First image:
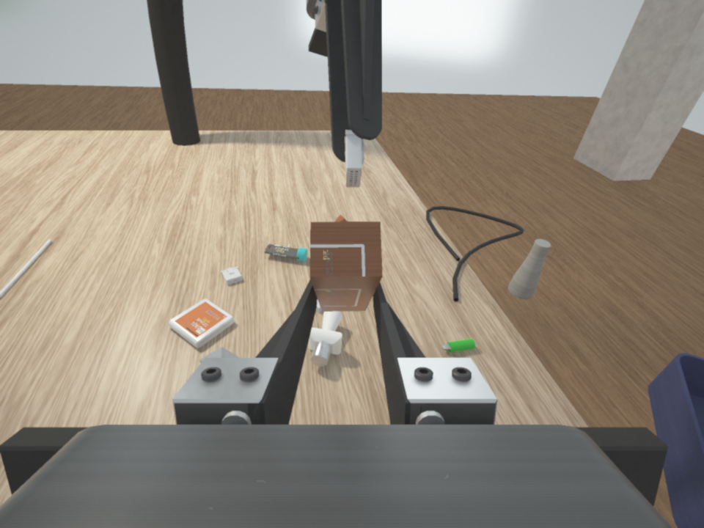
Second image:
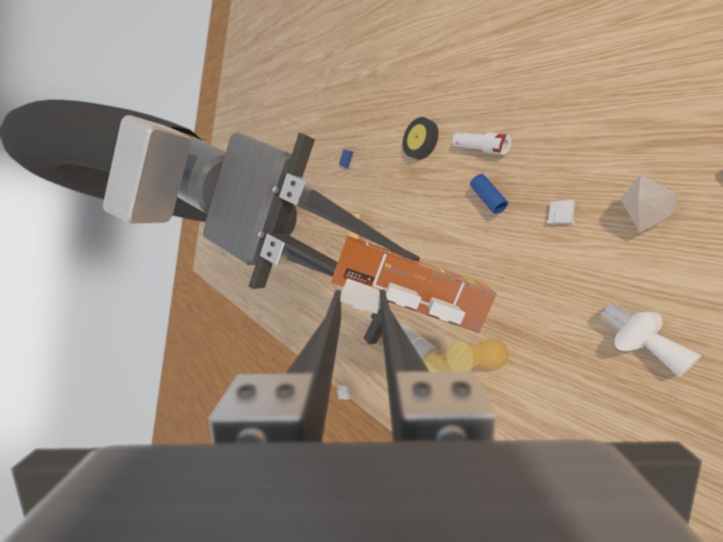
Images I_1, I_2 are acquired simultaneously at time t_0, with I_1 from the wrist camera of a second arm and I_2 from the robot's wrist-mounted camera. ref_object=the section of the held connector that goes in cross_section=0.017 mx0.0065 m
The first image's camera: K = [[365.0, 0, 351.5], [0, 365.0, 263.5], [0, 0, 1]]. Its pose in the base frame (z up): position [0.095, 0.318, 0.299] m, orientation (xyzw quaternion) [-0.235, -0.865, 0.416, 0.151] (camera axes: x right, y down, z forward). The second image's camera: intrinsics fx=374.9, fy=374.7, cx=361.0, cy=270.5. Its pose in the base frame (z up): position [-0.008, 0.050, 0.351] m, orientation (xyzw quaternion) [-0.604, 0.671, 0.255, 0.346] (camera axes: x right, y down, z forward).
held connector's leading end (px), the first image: [353, 178]
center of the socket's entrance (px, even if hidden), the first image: [357, 234]
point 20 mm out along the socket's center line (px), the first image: [356, 189]
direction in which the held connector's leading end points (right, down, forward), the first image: [0.02, 0.97, -0.26]
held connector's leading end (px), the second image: [361, 289]
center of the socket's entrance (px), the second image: [358, 277]
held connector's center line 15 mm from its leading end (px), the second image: [360, 298]
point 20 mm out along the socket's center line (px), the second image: [358, 287]
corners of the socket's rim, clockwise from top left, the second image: [346, 267], [375, 277], [371, 288], [342, 278]
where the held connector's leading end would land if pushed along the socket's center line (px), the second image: [361, 277]
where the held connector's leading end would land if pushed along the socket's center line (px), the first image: [354, 235]
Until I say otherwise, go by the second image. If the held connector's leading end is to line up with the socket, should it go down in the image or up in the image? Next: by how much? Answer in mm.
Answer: down, 0.4 mm
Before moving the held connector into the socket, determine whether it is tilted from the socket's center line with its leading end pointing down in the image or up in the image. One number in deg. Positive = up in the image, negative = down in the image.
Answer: 0
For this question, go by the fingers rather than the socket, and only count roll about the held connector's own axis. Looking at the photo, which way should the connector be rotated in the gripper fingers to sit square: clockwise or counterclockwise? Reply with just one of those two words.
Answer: counterclockwise
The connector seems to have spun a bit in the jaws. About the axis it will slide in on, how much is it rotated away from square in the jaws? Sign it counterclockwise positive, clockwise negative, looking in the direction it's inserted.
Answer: -21°
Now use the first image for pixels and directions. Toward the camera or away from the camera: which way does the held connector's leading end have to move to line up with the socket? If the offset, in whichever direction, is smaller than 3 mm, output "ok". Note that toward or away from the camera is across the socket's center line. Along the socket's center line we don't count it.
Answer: ok
